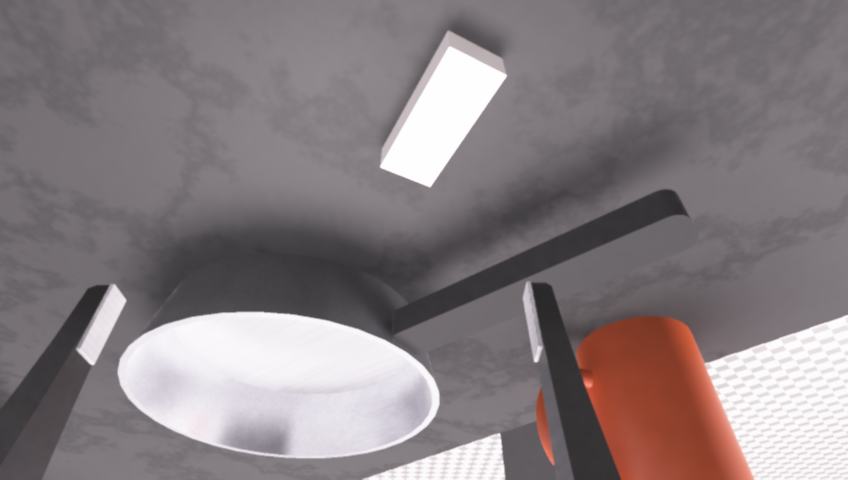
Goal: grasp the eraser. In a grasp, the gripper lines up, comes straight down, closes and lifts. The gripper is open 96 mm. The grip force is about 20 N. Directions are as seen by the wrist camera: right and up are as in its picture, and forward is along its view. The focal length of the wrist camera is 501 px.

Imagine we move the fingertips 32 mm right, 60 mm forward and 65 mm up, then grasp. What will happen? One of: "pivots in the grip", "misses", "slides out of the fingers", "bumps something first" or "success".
success

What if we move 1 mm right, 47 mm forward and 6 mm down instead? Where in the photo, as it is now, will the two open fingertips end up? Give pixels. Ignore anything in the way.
(208, 295) and (498, 294)

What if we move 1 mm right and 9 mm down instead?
(124, 330) and (528, 327)
